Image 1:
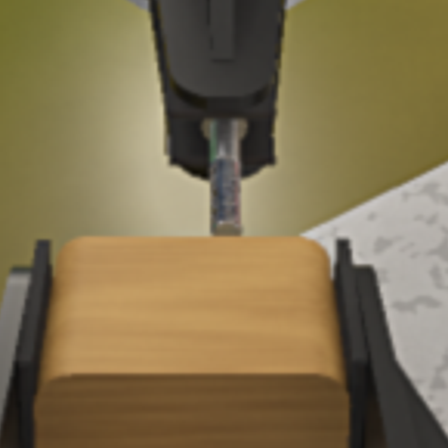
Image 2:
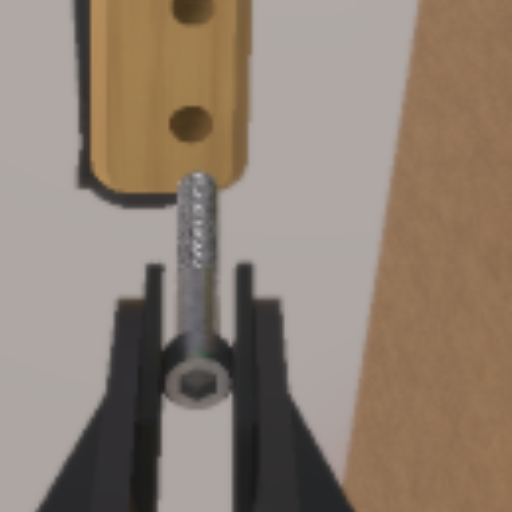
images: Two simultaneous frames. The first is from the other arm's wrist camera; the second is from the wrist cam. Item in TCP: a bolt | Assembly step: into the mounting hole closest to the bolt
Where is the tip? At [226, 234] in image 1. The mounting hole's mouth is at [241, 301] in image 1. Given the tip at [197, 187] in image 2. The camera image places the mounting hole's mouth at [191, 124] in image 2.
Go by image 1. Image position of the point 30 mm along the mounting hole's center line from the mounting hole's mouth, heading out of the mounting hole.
[235, 137]
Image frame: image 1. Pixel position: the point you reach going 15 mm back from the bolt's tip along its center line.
[225, 158]
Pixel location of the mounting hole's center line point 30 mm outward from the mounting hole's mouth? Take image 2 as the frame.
[184, 337]
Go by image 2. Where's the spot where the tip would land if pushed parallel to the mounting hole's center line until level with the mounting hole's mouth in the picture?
[199, 112]
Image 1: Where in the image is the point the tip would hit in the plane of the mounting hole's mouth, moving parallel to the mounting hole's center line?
[228, 307]
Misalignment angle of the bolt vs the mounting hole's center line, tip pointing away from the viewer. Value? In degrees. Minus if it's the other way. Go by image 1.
-1
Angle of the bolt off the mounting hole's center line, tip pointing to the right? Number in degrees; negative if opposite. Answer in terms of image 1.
0
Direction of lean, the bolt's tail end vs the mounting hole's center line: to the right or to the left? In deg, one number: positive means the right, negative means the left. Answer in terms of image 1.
0
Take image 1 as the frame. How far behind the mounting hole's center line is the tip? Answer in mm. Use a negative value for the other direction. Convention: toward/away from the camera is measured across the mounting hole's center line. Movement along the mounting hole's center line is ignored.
0.8
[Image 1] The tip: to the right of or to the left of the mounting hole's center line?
Left
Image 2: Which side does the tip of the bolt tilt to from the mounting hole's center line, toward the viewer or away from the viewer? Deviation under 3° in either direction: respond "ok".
ok
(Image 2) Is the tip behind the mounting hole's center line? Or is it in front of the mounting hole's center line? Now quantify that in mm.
1.5 mm in front
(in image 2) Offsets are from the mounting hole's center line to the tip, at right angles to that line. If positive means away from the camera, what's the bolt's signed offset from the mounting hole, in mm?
-1.5 mm
